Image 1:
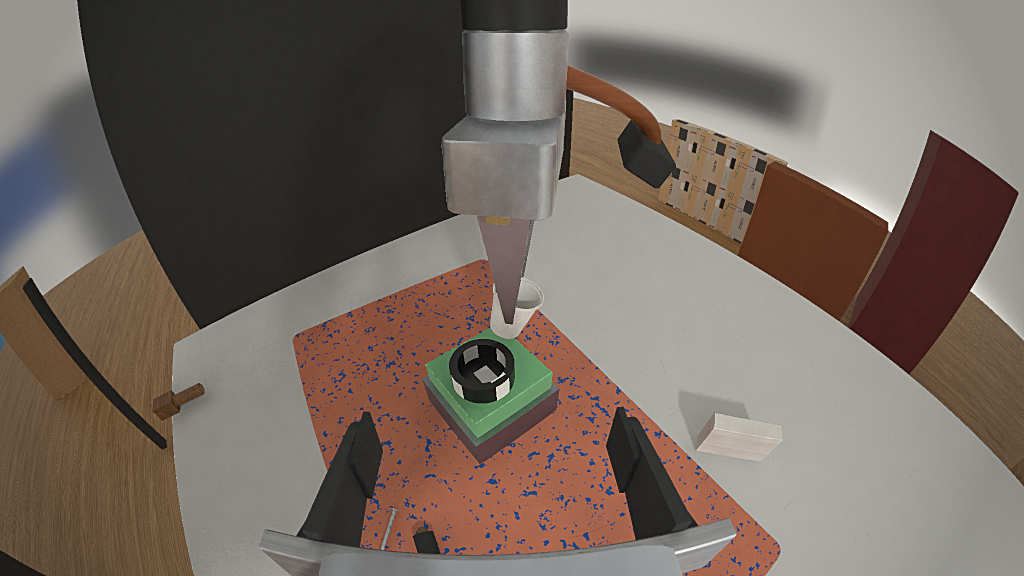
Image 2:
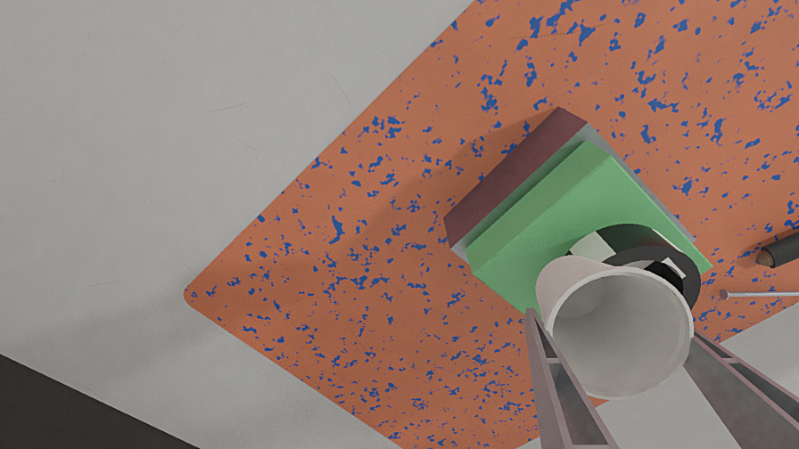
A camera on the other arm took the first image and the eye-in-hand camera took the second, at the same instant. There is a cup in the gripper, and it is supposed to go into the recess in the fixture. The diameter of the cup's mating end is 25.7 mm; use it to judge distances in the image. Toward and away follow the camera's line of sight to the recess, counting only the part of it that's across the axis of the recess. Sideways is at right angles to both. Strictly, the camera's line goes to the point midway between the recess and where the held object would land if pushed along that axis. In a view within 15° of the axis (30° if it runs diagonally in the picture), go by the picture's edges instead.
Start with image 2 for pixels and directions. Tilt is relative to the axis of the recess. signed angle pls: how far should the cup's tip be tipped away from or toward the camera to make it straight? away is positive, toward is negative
-16°
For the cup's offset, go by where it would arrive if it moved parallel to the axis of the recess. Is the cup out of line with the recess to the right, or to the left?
left
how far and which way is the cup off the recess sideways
16.9 mm left
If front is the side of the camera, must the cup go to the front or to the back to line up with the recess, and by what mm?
To the back, 31.2 mm.
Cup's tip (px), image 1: [505, 327]
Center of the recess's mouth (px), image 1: [481, 363]
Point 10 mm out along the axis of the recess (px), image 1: [480, 355]
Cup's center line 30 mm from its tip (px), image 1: [515, 300]
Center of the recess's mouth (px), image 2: [634, 299]
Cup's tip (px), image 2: [570, 287]
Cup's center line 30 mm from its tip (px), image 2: [604, 322]
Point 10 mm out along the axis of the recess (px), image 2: [648, 315]
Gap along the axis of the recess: 9.4 mm
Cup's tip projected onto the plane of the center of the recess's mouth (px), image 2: [561, 273]
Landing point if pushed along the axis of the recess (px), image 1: [505, 334]
